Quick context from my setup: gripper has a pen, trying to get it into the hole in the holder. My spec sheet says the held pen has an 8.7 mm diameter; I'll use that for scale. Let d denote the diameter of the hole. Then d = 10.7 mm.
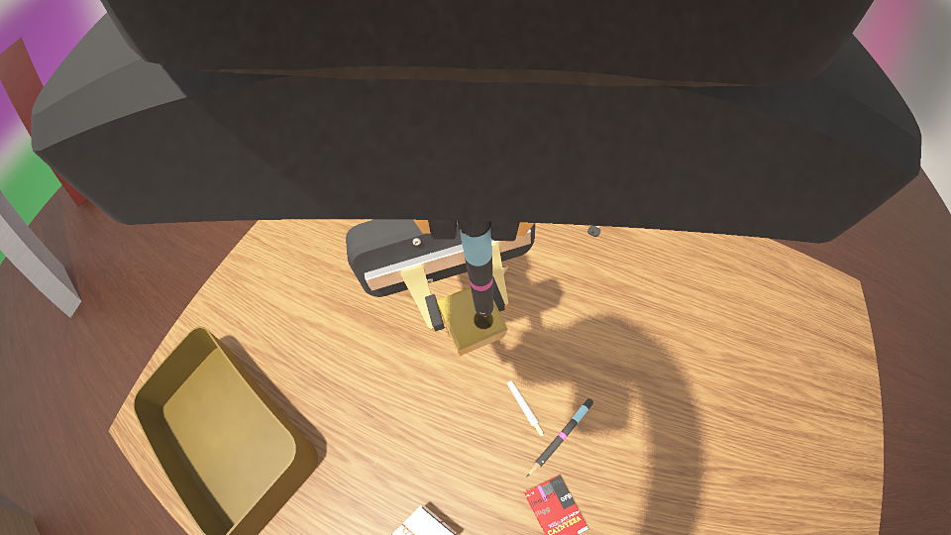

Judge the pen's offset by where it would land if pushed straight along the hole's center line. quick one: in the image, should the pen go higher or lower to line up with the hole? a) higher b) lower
a

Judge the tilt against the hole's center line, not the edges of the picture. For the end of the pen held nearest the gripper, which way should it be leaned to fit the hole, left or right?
right

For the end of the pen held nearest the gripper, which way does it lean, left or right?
left
